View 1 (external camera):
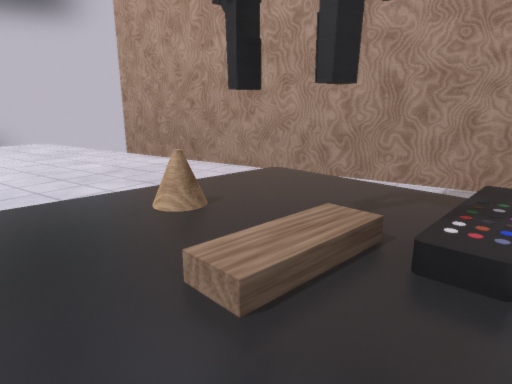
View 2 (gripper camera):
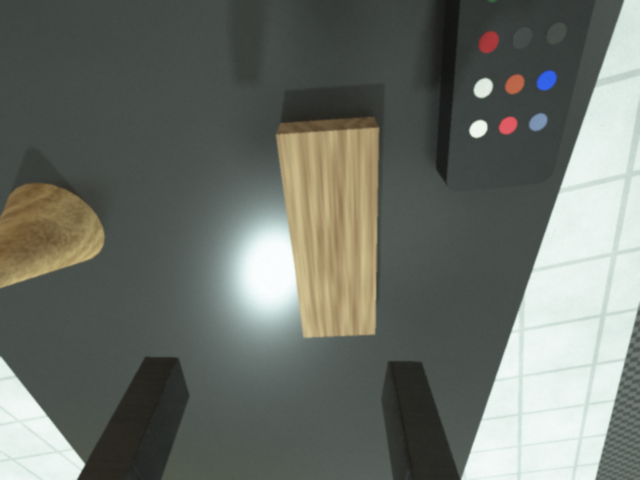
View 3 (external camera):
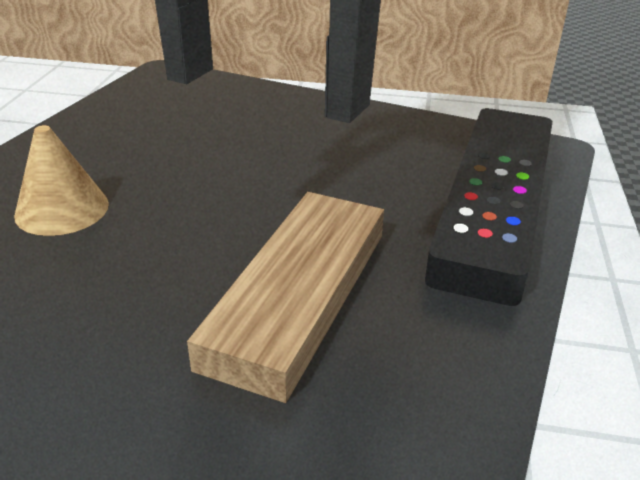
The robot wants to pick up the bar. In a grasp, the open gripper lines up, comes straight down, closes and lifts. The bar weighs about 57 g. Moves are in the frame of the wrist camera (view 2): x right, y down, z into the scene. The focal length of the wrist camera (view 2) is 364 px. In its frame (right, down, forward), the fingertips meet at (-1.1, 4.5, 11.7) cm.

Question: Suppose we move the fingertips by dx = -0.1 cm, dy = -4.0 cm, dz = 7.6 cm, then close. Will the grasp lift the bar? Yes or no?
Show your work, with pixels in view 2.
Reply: Open fingertips: (236, 246) and (357, 249)
Their height above the table: 1.2 cm
Way in: a finger hits the bar at (359, 239).
Answer: No

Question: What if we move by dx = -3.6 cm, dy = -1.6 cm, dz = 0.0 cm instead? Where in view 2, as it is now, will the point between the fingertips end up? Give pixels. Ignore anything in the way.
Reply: (173, 329)

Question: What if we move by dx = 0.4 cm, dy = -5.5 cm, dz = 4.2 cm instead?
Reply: (302, 215)

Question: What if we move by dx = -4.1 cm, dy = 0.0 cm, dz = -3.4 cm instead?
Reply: (89, 436)

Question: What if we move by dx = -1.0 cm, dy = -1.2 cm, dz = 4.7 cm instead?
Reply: (272, 312)

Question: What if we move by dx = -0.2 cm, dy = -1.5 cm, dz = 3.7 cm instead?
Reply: (287, 310)

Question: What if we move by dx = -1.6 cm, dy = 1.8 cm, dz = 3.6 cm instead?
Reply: (253, 388)

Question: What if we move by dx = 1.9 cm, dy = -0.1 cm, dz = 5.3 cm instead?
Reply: (335, 333)

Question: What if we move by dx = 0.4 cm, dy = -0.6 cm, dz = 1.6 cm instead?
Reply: (299, 345)
